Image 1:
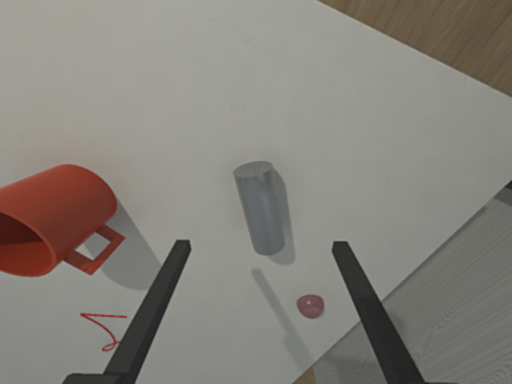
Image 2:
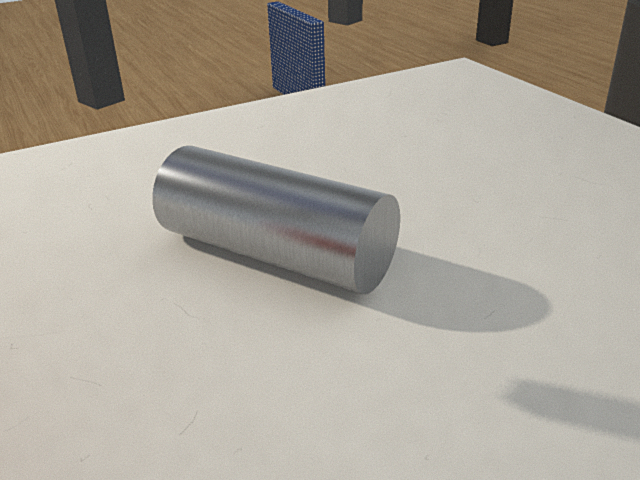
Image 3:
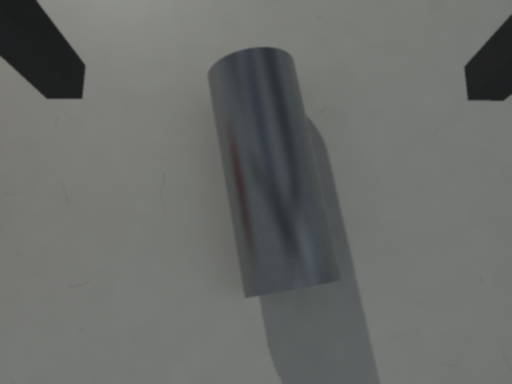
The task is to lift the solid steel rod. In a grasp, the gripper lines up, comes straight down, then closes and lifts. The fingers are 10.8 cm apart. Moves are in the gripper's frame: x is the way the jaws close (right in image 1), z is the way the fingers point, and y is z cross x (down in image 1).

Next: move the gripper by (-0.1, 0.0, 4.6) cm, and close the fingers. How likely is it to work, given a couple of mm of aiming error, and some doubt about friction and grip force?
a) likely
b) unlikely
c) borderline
b
